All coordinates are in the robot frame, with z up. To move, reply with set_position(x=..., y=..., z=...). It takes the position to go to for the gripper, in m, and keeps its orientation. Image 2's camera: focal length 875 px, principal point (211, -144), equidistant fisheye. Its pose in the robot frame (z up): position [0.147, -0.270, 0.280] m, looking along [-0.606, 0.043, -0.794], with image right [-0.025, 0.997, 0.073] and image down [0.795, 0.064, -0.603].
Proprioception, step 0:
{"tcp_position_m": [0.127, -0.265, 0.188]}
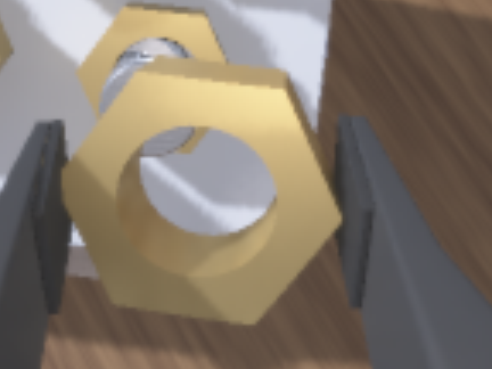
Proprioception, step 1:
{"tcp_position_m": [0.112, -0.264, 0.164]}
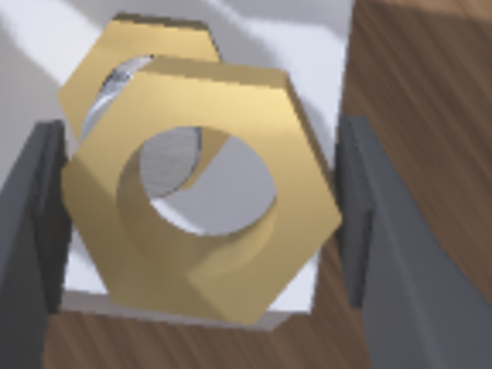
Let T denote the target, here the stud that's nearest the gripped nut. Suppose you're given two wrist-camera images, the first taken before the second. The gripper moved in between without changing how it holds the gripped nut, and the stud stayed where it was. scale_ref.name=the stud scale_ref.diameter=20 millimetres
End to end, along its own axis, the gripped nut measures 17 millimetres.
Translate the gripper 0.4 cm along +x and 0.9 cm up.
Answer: set_position(x=0.116, y=-0.264, z=0.173)
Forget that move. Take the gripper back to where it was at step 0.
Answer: set_position(x=0.127, y=-0.265, z=0.188)
